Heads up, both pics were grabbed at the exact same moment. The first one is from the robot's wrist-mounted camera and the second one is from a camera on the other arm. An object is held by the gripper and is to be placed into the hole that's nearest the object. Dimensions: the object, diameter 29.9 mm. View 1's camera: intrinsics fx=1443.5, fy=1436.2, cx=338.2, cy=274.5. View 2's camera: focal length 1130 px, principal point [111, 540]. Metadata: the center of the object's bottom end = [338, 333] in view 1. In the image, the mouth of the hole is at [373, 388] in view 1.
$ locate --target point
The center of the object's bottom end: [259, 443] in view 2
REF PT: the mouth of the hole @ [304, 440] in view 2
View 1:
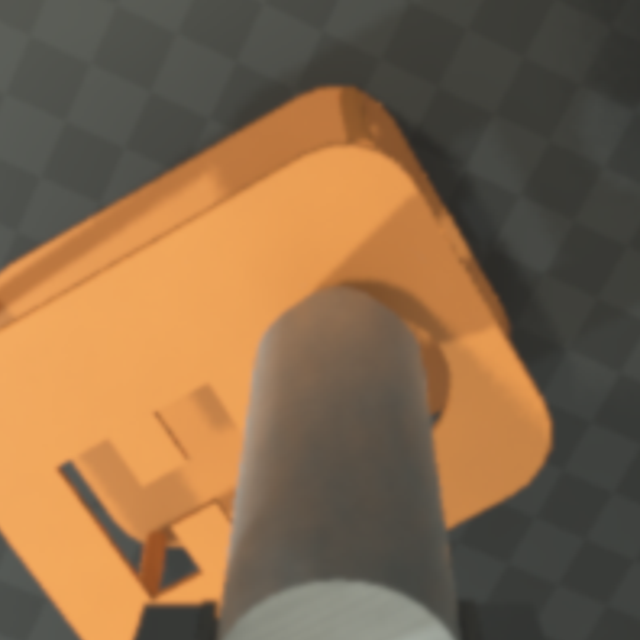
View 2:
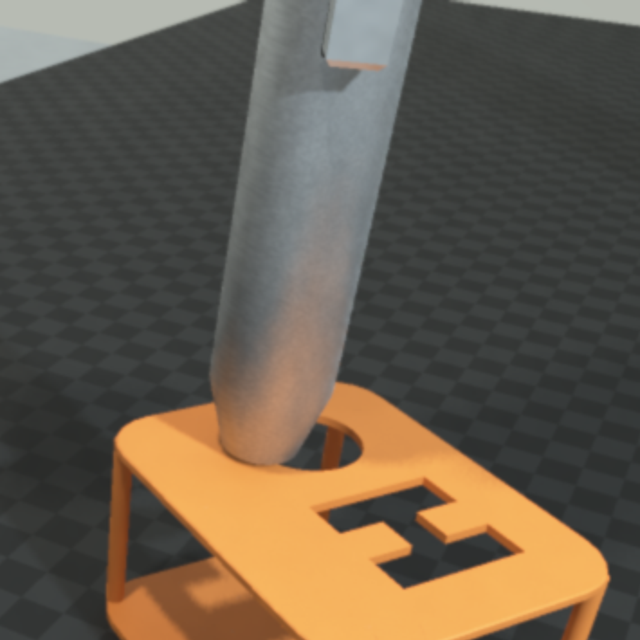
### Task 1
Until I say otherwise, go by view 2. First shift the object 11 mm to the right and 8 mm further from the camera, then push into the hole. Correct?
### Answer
Not yet. Tilt the object's back end 2.3° to the left, pivoting on its tip. Then make that move, and guide it straight in.
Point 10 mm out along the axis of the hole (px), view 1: [376, 409]
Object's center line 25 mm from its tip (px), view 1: [338, 390]
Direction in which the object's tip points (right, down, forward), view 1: [0.00, -0.35, 0.94]
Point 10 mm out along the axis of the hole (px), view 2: [309, 405]
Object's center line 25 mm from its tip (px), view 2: [276, 353]
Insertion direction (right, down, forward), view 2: [-0.05, 0.82, 0.57]
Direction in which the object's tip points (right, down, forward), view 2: [-0.08, 0.79, 0.60]
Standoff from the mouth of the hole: 2 mm
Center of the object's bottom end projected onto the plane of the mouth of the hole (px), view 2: [258, 450]
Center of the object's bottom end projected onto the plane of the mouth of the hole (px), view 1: [338, 330]
